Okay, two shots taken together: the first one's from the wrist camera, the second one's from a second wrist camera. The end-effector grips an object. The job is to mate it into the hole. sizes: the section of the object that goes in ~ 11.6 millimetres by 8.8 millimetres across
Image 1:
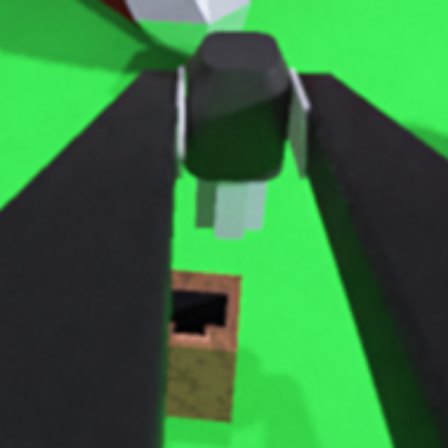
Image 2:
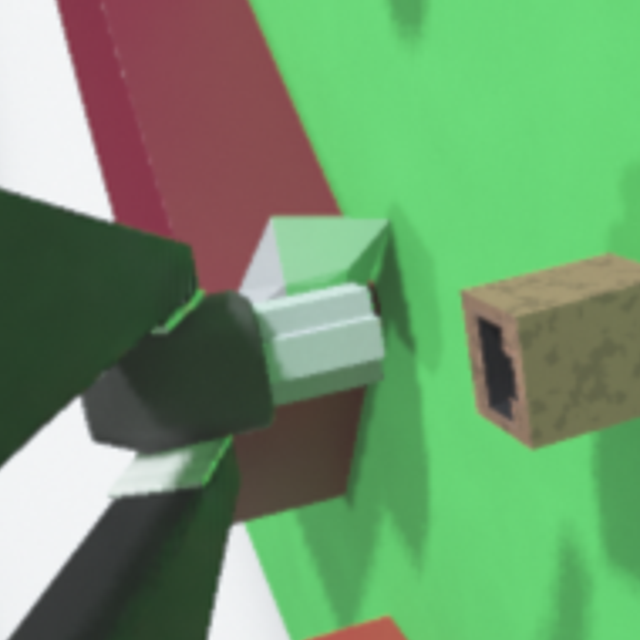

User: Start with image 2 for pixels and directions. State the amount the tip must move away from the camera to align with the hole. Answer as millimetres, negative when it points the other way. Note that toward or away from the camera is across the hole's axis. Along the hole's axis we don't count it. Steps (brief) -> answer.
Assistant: Image 2: tip at [368, 330], hole at [495, 368]
Image 1: tip at [227, 215], hole at [192, 307]
Let g be the gap along the axis, d the offset away from image 2's camera, and s the offset downward in image 2
s ≈ -8.3 mm
In image 2 it looks 14.0 mm out along the axis: 0.93 g + 0.37 d + 0.01 s = 14.0
In image 1 it looks 15.7 mm out along the axis: 0.61 g + 0.77 d - 0.2 s = 15.7
Solving: g = 11.5 mm, d = 9.1 mm
So: -9.1
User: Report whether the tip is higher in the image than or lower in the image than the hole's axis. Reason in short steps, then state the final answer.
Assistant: Tip at [368, 330], hole at [495, 368]
Gap along the axis ≈ 11.5 mm
Pushed straight in, it lands at [452, 310]
Its miss has a component of 66.6 px up in the image
Scale that way ≈ 8.01 px/mm
Offset = 66.6 / 8.01 = 8.3 mm
So: Higher
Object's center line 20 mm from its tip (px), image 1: [234, 131]
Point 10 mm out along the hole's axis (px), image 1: [193, 269]
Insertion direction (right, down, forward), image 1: [-0.01, 0.79, 0.61]
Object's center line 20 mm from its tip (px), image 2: [214, 365]
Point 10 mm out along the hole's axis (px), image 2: [418, 388]
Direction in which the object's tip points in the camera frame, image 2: [0.91, -0.16, 0.38]
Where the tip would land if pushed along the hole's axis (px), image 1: [225, 259]
